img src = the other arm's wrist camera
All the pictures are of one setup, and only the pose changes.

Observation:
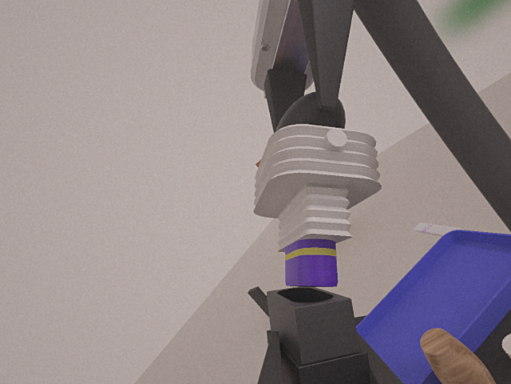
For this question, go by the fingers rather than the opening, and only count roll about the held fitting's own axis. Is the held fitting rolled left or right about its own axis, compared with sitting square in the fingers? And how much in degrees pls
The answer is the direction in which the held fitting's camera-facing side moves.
0.0 deg
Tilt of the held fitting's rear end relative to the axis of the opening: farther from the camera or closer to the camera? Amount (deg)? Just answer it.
farther, 9.9 deg
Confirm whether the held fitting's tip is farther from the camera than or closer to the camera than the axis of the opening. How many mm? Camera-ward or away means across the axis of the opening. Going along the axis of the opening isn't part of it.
closer, 2.8 mm
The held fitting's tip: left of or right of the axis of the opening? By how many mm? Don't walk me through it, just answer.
right, 2.8 mm
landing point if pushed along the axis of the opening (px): (310,294)
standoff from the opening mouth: 3.0 mm

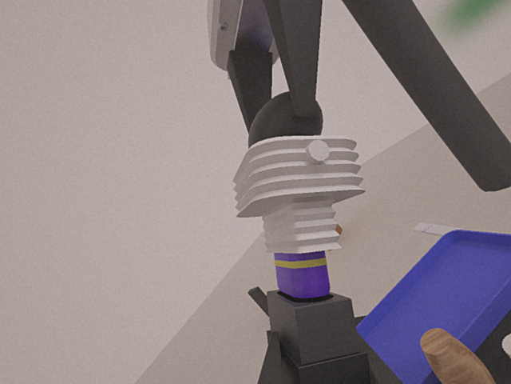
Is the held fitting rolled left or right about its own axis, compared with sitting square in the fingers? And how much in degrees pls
0.0 deg
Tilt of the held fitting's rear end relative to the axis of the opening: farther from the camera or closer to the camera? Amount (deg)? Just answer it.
0.0 deg
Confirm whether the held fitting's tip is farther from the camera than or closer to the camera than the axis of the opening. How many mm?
0.0 mm
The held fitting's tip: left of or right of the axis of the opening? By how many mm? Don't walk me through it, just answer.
0.0 mm
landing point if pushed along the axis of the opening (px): (302,294)
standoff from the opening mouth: 1.2 mm

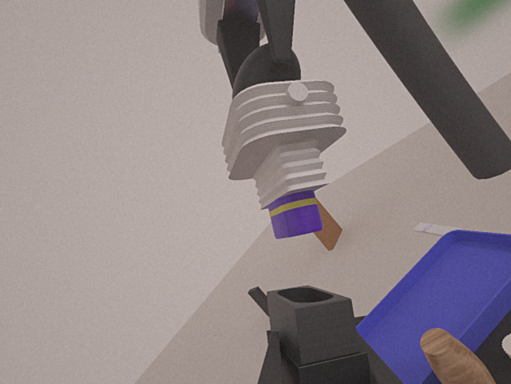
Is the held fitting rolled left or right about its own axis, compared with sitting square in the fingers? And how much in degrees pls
0.0 deg
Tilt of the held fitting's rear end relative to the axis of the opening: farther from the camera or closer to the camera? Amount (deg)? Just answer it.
closer, 2.3 deg
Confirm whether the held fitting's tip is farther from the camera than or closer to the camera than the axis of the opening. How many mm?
farther, 2.2 mm
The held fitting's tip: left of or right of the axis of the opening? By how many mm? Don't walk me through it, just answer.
right, 1.1 mm
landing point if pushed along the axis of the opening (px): (305,292)
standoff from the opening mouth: 21.9 mm

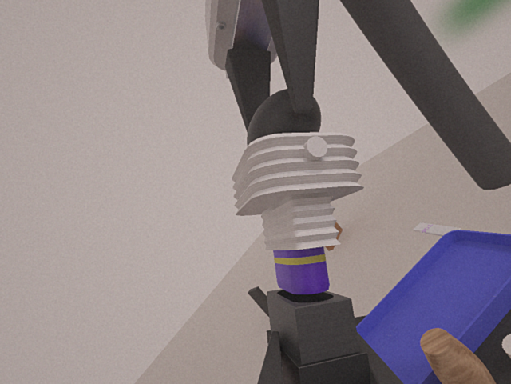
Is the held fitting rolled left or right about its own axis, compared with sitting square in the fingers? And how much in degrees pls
0.0 deg
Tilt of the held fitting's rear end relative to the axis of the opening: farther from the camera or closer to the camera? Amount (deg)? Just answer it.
farther, 0.1 deg
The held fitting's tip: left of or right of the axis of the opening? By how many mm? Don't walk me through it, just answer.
0.0 mm
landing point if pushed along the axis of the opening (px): (302,294)
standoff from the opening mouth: 2.3 mm

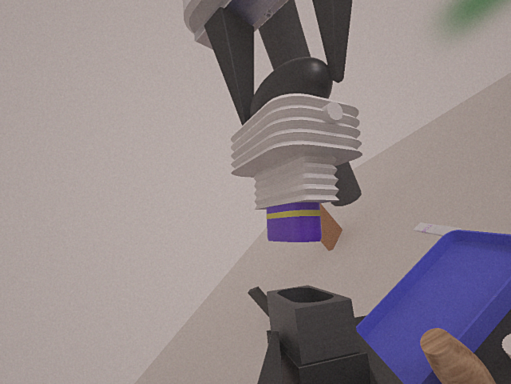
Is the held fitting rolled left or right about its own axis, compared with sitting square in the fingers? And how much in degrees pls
left, 17.3 deg
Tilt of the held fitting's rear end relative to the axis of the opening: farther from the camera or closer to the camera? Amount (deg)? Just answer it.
closer, 2.4 deg
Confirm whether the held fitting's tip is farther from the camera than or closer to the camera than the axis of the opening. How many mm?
farther, 8.0 mm
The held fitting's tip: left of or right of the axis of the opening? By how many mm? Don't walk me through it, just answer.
left, 1.2 mm
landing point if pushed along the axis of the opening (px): (299,290)
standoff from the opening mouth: 19.7 mm

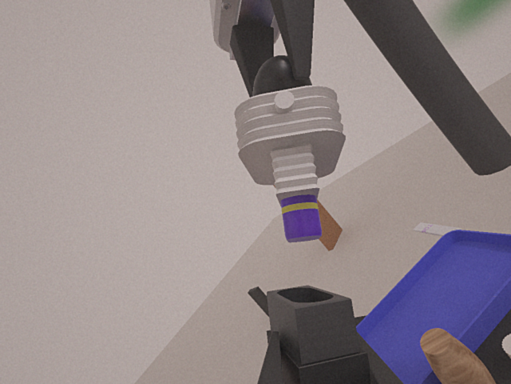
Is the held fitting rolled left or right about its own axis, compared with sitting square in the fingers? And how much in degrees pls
left, 20.8 deg
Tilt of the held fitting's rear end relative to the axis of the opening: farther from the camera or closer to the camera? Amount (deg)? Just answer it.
farther, 3.7 deg
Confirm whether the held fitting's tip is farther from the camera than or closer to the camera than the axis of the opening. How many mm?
farther, 3.7 mm
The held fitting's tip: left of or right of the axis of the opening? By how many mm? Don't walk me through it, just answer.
right, 3.2 mm
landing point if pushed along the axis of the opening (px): (311,291)
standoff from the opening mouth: 19.9 mm

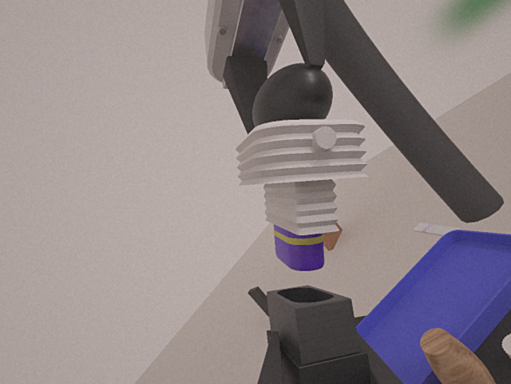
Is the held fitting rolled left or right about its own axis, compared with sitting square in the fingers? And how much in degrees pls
left, 6.2 deg
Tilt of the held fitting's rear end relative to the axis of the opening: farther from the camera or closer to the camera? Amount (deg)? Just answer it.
closer, 11.9 deg
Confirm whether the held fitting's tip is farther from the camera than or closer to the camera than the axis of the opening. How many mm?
farther, 6.7 mm
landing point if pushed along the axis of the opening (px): (302,290)
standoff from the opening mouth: 11.8 mm
